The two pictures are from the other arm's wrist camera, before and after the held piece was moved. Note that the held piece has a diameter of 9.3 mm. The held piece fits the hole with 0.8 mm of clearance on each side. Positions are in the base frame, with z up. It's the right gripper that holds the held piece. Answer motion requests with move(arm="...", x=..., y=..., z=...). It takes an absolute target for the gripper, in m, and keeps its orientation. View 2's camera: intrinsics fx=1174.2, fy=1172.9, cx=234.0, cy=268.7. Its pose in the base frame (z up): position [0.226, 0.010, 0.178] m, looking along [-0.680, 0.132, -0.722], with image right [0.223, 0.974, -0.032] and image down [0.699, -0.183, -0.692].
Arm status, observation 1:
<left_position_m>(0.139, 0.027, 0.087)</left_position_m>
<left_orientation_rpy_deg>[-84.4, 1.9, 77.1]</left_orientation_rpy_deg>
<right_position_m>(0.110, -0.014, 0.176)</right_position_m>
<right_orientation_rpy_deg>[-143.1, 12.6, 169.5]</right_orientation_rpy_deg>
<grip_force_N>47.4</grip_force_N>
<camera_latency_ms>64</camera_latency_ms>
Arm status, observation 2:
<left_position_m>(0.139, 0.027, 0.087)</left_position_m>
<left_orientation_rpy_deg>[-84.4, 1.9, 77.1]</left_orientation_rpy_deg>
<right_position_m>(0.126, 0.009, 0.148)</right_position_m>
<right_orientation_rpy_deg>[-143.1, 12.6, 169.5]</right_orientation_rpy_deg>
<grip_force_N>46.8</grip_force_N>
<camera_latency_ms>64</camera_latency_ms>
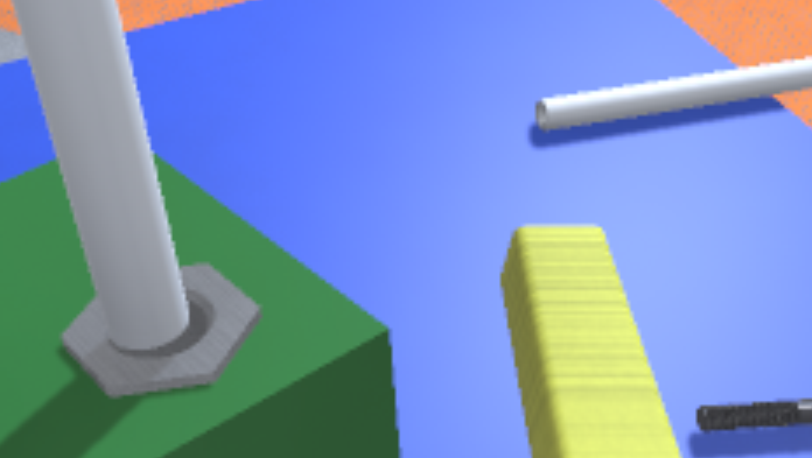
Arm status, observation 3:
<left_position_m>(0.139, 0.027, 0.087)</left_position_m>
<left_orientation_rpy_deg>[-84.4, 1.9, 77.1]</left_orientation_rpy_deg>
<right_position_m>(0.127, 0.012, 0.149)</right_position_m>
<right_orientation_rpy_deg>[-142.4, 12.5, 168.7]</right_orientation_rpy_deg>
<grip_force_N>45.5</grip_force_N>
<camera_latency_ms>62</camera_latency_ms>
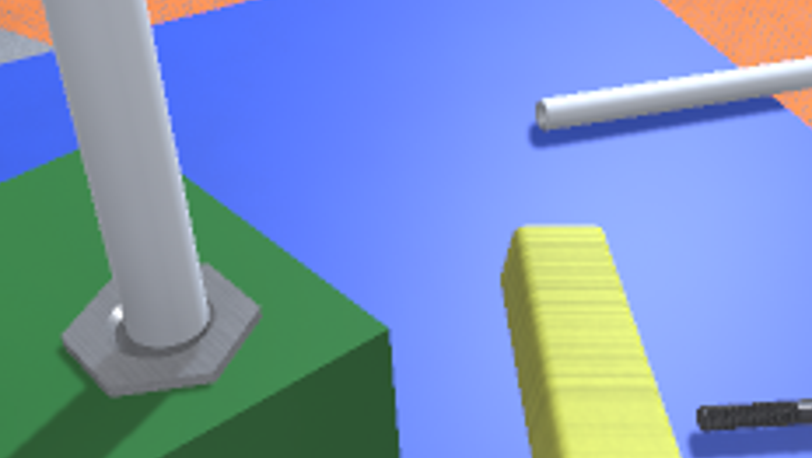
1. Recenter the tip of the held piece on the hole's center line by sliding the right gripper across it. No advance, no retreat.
move(arm="right", x=0.124, y=0.011, z=0.148)
